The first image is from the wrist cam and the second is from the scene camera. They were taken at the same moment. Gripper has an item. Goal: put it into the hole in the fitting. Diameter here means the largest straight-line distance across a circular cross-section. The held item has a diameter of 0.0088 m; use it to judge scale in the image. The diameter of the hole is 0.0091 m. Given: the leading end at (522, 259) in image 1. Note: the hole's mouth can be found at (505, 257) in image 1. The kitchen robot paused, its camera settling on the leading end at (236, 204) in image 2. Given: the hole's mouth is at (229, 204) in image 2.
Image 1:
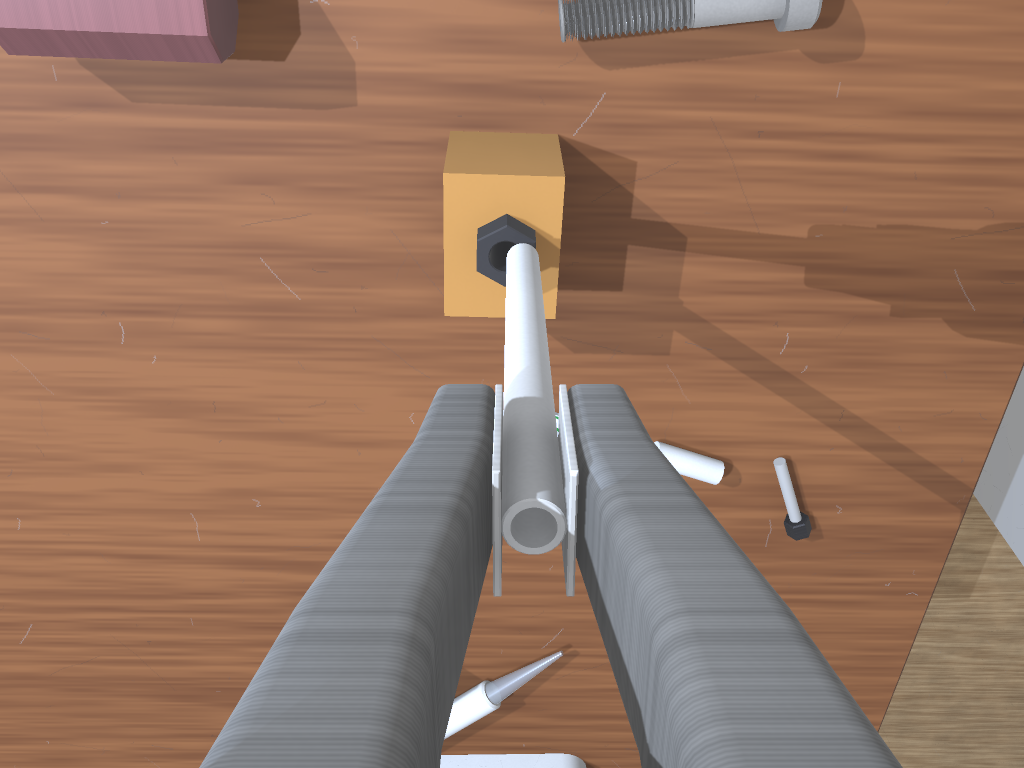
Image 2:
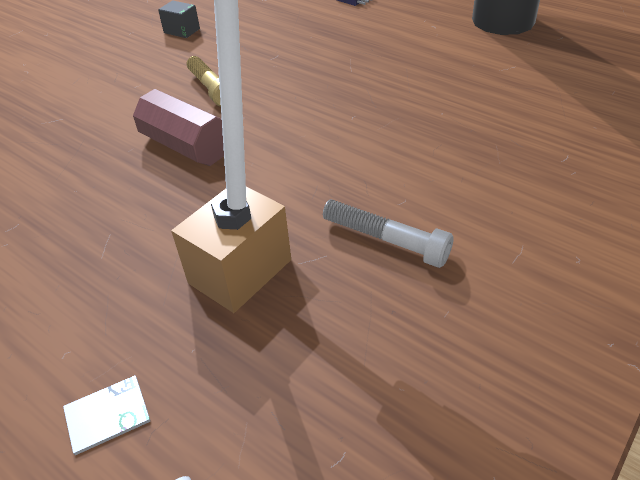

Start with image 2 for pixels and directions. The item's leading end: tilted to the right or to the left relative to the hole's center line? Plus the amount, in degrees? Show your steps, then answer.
Leading end at (236, 204)
50 mm back along its center line: (231, 103)
If it were straight, that would be at (218, 111)
The difference has a component of 14.7 px to the right
At about 2.47 px/mm, that's 14.7 / 2.47 = 6.0 mm
Its tail end leans asin(6.0 / 50) = 7° that way, so its leading end points to the left
So: left, 7°
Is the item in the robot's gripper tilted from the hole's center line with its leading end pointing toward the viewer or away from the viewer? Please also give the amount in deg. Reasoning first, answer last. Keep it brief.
If it were straight, the item would be seen about 49° from end-on
It's seen about 56° from end-on
Its tail end leans 56 - 49 = 7° away from the viewer, so its leading end points toward the viewer
So: toward, 7°
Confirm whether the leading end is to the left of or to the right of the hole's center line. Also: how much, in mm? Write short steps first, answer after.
Leading end at (236, 204), hole at (229, 204)
Gap along the axis ≈ 2.1 mm
Pushed straight in, it lands at (237, 207)
Its miss has a component of 7.0 px to the right
Scale that way ≈ 2.16 px/mm
Offset = 7.0 / 2.16 = 3.2 mm
So: right, 3.2 mm
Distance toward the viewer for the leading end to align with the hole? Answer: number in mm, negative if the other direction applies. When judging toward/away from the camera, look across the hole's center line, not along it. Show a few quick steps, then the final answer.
Image 2: leading end at (236, 204), hole at (229, 204)
Image 1: leading end at (522, 259), hole at (505, 257)
Let g be the gap along the axis, d the offset away from image 2's camera, and s the offset to the right in image 2
s ≈ 3.2 mm
In image 2 it looks -0.5 mm out along the axis: 0.76 g + 0.65 d = -0.5
In image 1 it looks 0.6 mm out along the axis: 0.42 g - 0.59 d - 0.69 s = 0.6
Solving: g = 2.1 mm, d = -3.2 mm
So: -3.2
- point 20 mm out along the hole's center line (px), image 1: (506, 289)
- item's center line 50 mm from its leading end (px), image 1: (525, 319)
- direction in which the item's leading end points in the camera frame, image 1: [0.00, -0.40, 0.92]
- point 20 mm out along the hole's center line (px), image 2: (222, 170)
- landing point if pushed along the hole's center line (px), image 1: (522, 255)
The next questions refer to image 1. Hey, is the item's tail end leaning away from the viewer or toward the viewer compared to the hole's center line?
toward
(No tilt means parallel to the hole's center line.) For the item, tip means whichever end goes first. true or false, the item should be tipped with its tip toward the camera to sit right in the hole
true
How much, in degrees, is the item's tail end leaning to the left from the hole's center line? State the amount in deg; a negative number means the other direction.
0
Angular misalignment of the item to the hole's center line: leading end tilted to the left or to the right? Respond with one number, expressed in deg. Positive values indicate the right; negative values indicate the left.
0
